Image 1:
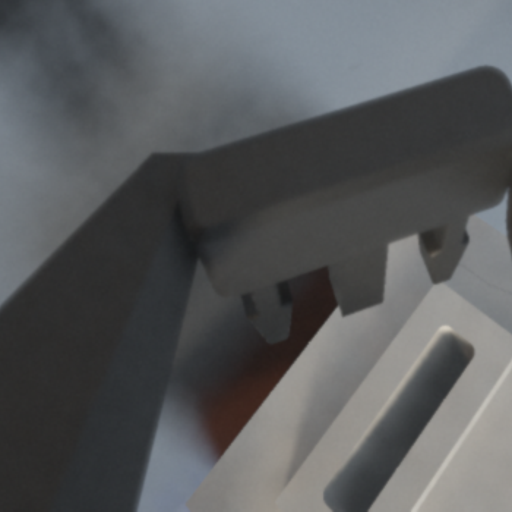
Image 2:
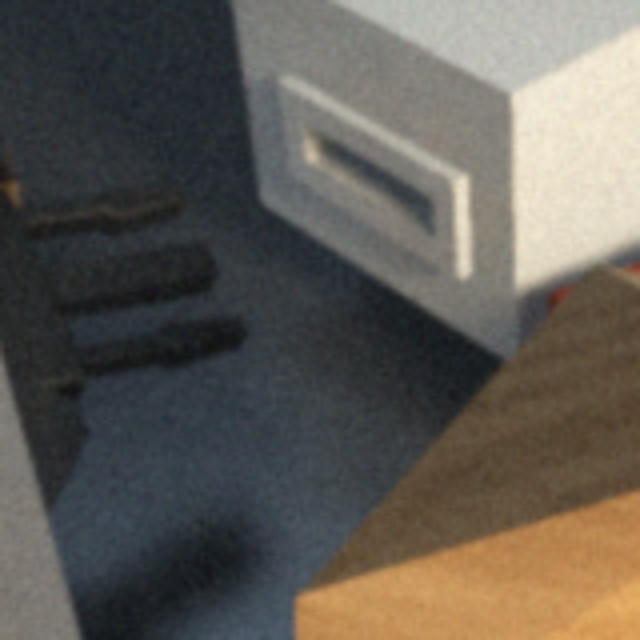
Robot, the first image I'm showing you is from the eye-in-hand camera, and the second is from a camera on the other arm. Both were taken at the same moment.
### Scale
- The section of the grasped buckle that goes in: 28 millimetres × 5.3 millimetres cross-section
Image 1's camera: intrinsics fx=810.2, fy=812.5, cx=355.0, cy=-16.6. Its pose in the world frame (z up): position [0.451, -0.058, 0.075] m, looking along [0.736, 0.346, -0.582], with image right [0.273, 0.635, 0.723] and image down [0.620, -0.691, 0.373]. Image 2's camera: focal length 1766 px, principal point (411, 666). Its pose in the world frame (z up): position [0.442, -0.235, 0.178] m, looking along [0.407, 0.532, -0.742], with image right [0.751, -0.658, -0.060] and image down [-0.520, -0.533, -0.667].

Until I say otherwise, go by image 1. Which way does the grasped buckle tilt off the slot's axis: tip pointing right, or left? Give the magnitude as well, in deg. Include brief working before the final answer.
Tip at (356, 291)
30 mm back along its center line: (356, 200)
If it were straight, that would be at (277, 192)
The difference has a component of 76.5 px right
At about 9.35 px/mm, that's 76.5 / 9.35 = 8.2 mm
Its tail end leans asin(8.2 / 30) = 16° that way, so its tip points left
Answer: left, 16 deg
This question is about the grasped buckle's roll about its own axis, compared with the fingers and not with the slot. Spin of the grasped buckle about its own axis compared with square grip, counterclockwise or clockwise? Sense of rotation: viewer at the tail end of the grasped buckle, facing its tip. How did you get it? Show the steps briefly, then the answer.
Across its tip, its midline runs from (262, 324) to (445, 259)
Square in the fingers, that would run from (259, 291) to (452, 291)
So it's rolled about 19° counterclockwise
Answer: counterclockwise
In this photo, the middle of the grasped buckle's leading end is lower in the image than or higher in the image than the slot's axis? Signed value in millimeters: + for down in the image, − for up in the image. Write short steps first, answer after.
Tip at (356, 291), slot at (400, 421)
Gap along the axis ≈ 24.0 mm
Pushed straight in, it lands at (398, 345)
Its miss has a component of 76.3 px up in the image
Scale that way ≈ 7.29 px/mm
Offset = 76.3 / 7.29 = 10.5 mm
Answer: -10.5
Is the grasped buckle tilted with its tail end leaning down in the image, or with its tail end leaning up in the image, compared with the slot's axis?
down
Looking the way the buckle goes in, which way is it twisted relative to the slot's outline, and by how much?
Clockwise, 30°
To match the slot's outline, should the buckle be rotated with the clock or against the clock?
against
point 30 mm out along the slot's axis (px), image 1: (341, 364)
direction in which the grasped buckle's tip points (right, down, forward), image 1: [0.00, 0.61, 0.80]
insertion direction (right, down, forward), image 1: [0.27, 0.62, 0.74]
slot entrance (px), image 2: (367, 179)
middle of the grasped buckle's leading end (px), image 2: (209, 266)
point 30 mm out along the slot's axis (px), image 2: (202, 267)
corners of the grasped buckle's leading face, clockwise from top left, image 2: (181, 182), (248, 331), (237, 351), (171, 204)
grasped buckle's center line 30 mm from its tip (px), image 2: (14, 300)
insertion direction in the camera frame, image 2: [0.75, -0.52, 0.41]
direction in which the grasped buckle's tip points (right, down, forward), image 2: [0.83, -0.26, 0.49]
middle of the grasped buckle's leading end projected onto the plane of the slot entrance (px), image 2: (337, 198)
